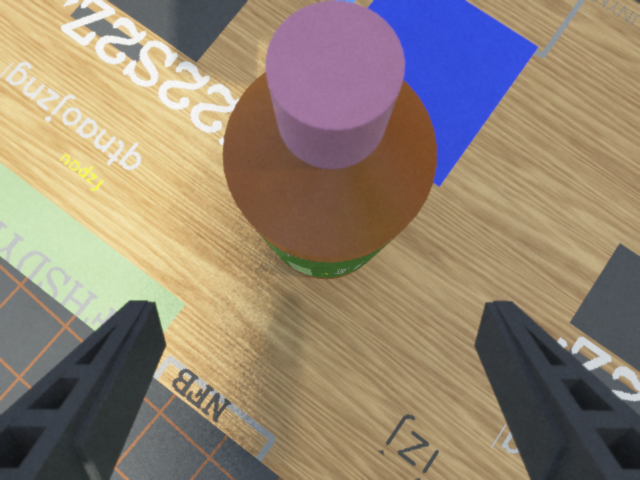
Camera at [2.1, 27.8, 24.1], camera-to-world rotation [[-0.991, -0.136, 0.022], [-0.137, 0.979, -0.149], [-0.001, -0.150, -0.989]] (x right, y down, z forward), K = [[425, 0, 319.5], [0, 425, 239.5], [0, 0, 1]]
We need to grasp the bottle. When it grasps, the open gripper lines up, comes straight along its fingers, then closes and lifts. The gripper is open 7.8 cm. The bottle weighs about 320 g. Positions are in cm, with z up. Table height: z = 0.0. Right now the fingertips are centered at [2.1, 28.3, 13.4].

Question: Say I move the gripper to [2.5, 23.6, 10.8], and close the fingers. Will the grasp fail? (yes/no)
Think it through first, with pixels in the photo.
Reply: Open fingertips: [205, 172] and [447, 172]
Their height above the table: 10.8 cm
Way in: clear.
The fingers overlap it by 2.6 cm from their tips.
Width at the pads: 6.6 cm
Once gripped, the pads press on it head-on.
Weight: about 320 g
Center of mass: [327, 190]
The pads can hold that.
Answer: no

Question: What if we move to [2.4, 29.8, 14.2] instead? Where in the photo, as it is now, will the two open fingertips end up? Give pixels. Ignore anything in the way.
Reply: [123, 390] and [473, 390]

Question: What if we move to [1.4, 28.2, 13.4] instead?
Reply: [191, 325] and [508, 325]
